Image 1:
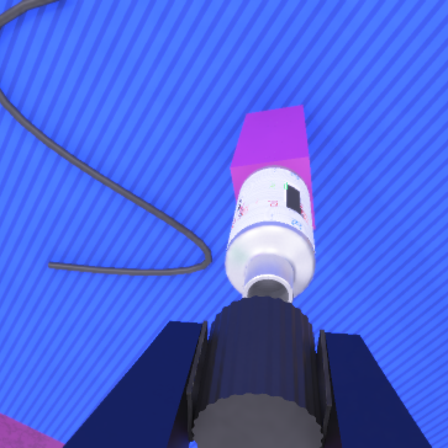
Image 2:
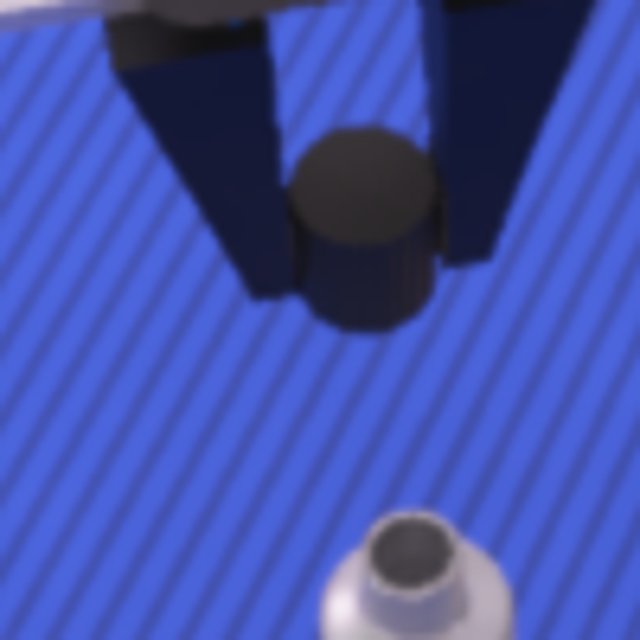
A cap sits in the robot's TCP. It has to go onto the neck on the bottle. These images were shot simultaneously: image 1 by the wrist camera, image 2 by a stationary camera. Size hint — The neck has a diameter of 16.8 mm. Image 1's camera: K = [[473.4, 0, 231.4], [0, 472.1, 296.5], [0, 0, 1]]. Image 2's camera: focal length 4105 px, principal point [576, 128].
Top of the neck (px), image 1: [267, 296]
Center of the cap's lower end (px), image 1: [261, 337]
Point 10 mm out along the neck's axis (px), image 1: [266, 314]
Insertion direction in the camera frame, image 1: [0.10, -0.56, 0.82]
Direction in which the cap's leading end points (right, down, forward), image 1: [0.08, -0.59, 0.80]
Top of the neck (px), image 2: [411, 552]
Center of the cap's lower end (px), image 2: [367, 275]
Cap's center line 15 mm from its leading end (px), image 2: [364, 224]
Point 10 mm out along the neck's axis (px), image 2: [409, 520]
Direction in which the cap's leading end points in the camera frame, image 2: [-0.02, 0.57, 0.82]
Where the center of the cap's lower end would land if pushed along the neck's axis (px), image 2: [381, 441]
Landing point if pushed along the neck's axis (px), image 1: [268, 236]

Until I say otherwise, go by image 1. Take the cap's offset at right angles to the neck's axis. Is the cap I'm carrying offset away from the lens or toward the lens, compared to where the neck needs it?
It's offset toward the lens.

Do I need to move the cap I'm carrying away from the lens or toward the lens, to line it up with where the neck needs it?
I need to move it away from the lens.

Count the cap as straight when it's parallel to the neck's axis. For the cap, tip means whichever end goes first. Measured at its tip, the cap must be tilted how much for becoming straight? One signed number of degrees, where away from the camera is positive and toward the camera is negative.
+3°

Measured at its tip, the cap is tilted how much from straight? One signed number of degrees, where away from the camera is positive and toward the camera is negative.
-3°

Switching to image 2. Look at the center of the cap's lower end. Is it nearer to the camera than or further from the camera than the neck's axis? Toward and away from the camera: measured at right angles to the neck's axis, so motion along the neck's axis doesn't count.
Further

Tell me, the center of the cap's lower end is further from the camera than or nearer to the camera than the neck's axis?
Further
